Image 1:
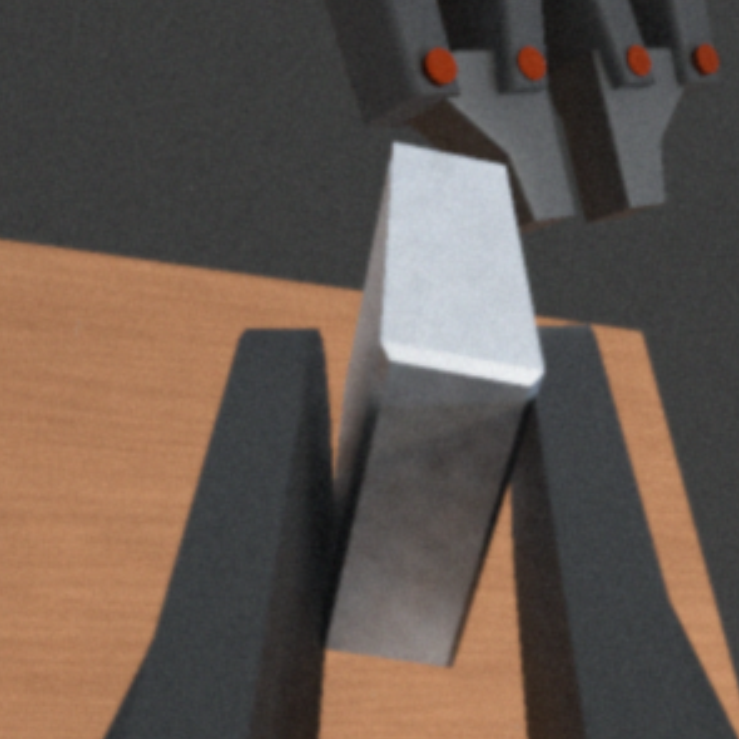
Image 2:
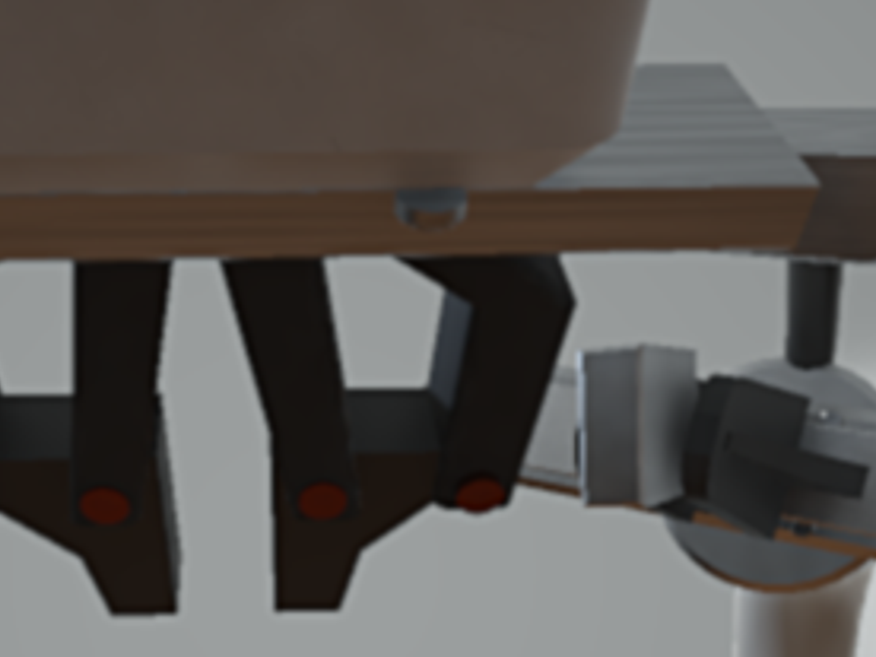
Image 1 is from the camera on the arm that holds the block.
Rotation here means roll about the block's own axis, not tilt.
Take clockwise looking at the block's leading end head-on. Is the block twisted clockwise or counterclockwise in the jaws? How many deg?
counterclockwise, 13°
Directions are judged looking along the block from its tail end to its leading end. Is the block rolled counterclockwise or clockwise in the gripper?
clockwise
